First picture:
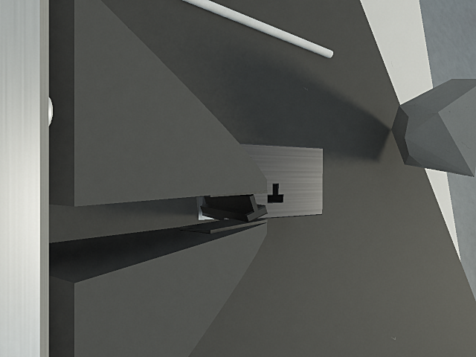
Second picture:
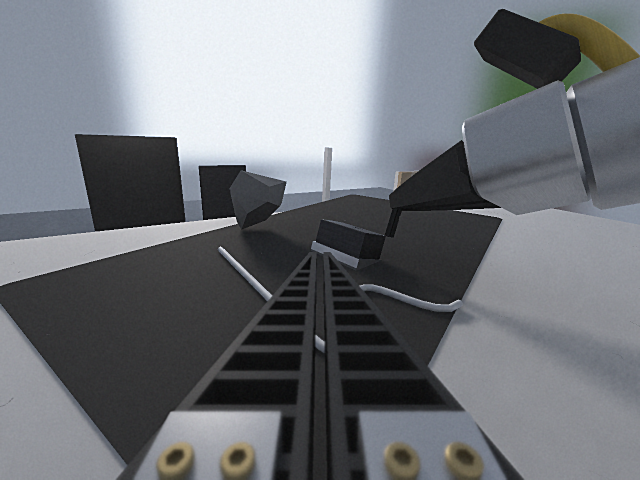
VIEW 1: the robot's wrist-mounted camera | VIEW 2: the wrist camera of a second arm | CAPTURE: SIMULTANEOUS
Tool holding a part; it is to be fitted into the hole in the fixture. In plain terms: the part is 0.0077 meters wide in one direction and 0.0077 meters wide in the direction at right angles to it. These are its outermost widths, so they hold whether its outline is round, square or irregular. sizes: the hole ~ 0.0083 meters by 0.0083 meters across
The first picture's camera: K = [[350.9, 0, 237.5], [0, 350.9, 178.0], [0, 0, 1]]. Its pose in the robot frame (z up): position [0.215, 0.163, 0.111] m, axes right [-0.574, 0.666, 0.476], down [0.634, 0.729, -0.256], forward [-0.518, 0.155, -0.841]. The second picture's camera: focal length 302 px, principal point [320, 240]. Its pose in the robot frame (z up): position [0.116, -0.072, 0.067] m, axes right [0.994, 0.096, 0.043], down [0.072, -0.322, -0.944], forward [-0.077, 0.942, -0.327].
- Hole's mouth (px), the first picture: [275, 193]
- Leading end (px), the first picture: [207, 199]
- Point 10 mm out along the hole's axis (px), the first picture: [289, 194]
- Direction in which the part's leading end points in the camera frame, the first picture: [-0.46, 0.00, 0.89]
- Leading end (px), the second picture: [388, 236]
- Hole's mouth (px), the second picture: [357, 227]
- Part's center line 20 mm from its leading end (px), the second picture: [395, 214]
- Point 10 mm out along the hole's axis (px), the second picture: [360, 217]
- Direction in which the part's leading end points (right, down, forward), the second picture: [-0.25, 0.95, 0.17]
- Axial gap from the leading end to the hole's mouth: 1 mm
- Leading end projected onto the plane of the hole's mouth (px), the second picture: [388, 237]
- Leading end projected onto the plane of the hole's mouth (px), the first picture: [206, 199]

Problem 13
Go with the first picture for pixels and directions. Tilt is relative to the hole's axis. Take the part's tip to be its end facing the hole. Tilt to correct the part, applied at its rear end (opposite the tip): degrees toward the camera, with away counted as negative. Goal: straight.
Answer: -2°

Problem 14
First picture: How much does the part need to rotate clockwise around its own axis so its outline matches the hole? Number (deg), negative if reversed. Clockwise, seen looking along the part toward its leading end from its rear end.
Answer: 20

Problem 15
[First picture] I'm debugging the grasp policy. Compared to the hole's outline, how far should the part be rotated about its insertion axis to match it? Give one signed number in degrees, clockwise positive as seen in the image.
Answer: 20°

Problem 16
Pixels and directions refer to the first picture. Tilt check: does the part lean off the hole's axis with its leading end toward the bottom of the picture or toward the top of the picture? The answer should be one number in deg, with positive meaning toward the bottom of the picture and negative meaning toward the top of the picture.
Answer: 1

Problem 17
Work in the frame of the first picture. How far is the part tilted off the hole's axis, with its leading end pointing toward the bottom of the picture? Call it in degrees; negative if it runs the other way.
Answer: 1

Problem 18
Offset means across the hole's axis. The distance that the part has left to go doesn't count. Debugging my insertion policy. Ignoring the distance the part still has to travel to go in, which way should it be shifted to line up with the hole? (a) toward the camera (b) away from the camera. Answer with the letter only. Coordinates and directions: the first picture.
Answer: b

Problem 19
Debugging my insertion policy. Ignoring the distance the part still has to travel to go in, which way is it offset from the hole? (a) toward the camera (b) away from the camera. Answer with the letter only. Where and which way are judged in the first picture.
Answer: a

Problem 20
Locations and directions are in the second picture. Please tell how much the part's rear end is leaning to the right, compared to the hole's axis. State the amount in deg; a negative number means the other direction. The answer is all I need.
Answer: 1
